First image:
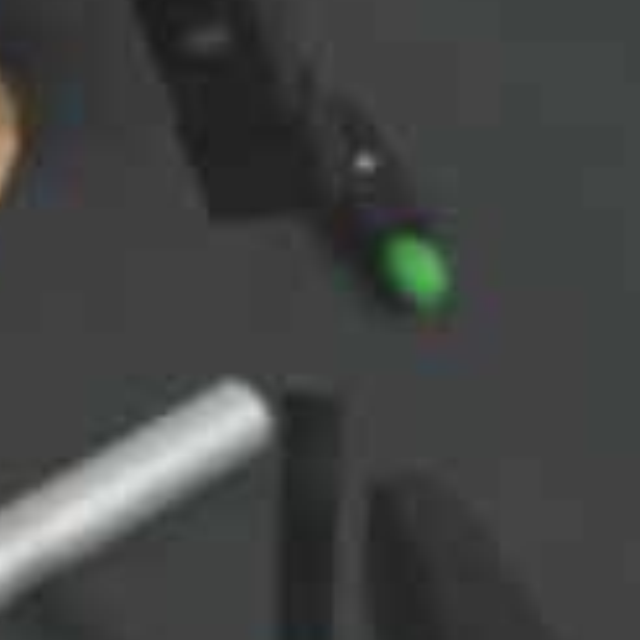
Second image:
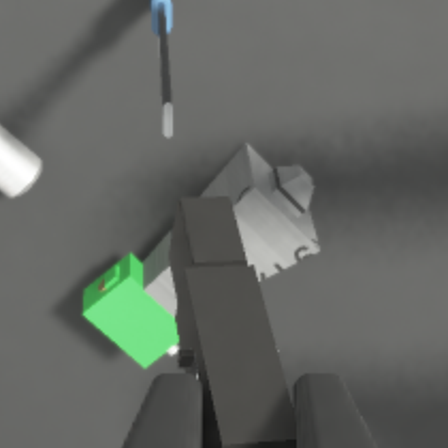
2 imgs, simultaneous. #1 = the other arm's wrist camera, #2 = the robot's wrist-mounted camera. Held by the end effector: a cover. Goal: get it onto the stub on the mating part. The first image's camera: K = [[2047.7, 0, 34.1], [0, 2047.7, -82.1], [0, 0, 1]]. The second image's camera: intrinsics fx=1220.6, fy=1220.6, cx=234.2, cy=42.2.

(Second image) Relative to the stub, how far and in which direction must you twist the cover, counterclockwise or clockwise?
Twist it 6° counterclockwise.
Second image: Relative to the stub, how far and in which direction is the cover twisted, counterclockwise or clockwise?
It's twisted 6° clockwise.
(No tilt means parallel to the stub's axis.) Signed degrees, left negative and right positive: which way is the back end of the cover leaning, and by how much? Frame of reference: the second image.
+6°
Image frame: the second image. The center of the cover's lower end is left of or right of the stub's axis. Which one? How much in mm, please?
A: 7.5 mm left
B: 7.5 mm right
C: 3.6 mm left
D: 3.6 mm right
D
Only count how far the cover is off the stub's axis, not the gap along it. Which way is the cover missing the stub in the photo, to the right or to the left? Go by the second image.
It's missing it to the right.
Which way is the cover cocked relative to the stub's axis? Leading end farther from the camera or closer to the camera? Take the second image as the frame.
Closer
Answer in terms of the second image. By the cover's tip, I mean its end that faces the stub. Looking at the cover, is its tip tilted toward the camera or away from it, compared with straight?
toward
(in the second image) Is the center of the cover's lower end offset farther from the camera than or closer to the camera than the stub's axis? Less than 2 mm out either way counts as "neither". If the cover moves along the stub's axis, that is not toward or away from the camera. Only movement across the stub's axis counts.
Farther
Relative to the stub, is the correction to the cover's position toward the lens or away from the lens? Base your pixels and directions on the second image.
Toward the lens
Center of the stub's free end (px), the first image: [311, 386]
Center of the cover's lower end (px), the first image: [278, 191]
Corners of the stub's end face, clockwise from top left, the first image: [280, 380], [341, 383], [341, 393], [280, 390]
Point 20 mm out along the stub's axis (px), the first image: [315, 241]
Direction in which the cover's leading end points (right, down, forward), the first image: [0.32, 0.79, 0.53]
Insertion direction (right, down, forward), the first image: [0.04, 0.88, 0.48]
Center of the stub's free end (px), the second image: [168, 120]
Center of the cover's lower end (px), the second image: [198, 226]
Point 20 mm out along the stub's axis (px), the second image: [171, 176]
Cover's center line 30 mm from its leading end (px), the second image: [236, 388]
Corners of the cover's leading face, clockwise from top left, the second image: [178, 196], [230, 195], [217, 255], [167, 257]
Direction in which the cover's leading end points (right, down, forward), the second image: [-0.19, -0.61, 0.77]
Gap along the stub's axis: 29.1 mm
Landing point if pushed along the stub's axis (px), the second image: [190, 139]
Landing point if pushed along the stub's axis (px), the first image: [274, 409]
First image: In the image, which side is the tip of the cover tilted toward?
Right
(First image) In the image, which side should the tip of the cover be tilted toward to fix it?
Left
